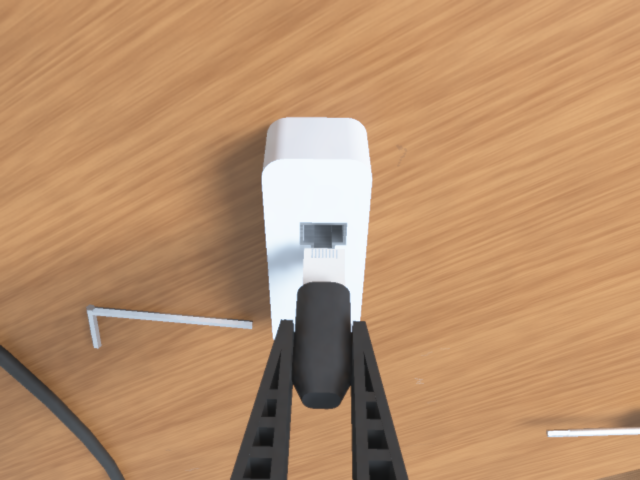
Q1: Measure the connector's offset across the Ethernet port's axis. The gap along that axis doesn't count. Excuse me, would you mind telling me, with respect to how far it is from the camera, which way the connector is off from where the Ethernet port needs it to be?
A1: Too far from the camera
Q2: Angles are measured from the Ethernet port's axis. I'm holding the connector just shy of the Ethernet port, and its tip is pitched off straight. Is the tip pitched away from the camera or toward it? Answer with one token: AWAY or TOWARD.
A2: TOWARD
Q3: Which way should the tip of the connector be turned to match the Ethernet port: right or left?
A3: Left
